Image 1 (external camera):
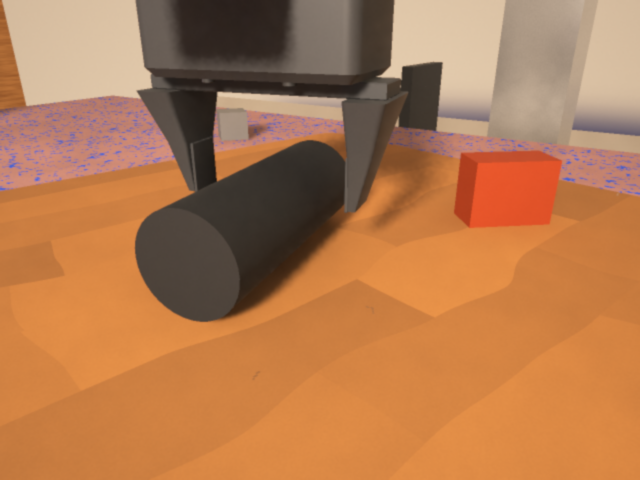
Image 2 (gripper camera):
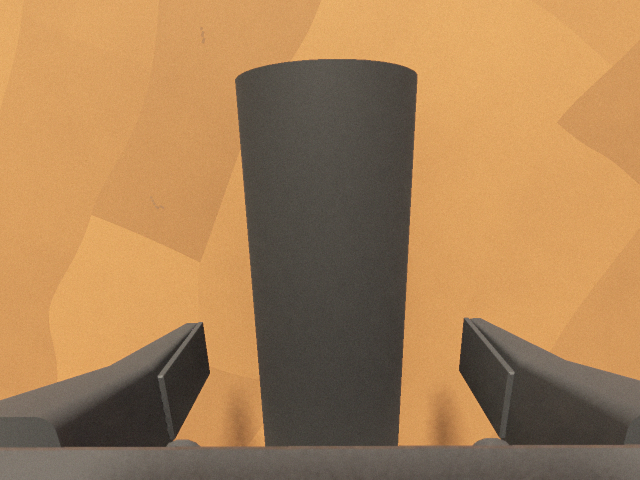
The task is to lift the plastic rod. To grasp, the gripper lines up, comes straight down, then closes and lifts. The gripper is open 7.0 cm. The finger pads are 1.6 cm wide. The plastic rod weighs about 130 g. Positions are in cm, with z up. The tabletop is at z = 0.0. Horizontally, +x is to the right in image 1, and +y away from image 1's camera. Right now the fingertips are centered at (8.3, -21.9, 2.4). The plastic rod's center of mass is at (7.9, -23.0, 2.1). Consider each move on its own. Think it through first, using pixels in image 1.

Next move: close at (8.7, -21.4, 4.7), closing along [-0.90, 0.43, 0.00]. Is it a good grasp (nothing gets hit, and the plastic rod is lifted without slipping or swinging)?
Open fingertips: (217, 135) and (358, 151)
Their height above the table: 4.7 cm
Way in: clear.
Between the pads: nothing. They close 0.6 cm short of it.
Answer: No

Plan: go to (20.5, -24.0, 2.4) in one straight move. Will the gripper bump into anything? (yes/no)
Path of the gripper's tip: (275, 196) to (572, 214)
Height above the table: 2.4 cm to 2.4 cm
After 1.6 cm, a finger hits the plastic rod at (231, 194).
Answer: yes

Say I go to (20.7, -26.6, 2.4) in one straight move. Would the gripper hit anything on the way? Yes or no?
Path of the gripper's tip: (275, 196) to (612, 240)
Height above the table: 2.4 cm to 2.4 cm
After 1.6 cm, a finger hits the plastic rod at (228, 196).
Answer: Yes

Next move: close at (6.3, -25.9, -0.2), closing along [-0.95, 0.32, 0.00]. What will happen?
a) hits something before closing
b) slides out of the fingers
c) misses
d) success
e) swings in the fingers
Open fingertips: (141, 279) and (301, 308)
Their height above the table: -0.2 cm
Way in: a finger hits the table at (126, 283).
Answer: a

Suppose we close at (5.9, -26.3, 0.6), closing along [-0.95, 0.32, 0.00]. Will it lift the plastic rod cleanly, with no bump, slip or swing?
Open fingertips: (124, 267) and (287, 296)
Their height above the table: 0.6 cm
Way in: clear.
The fingers overlap it by 3.6 cm from their tips.
Width at the pads: 4.2 cm
Once gripped, the pads press on it about 5° from head-on.
Weight: about 130 g
Center of mass: (263, 213), 3.8 cm horizontally from the middle of where it's gripped
The pads can hold that.
Answer: Yes

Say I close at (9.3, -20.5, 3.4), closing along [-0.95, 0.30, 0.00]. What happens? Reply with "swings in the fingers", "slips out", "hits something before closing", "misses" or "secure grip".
Open fingertips: (228, 161) and (371, 173)
Their height above the table: 3.4 cm
Way in: clear.
The fingers overlap it by 0.7 cm from their tips.
They meet a corner or a slope.
That's too steep for friction to hold.
Answer: slips out
